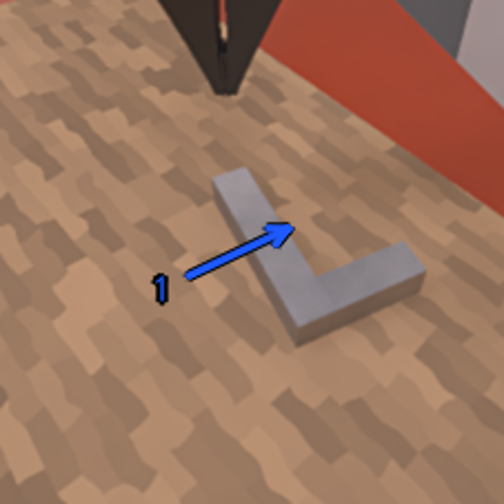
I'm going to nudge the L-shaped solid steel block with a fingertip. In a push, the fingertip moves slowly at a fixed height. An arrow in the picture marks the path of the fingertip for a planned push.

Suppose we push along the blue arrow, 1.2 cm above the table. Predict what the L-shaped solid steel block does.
It slides, and turns clockwise by about 30° (seen from above).
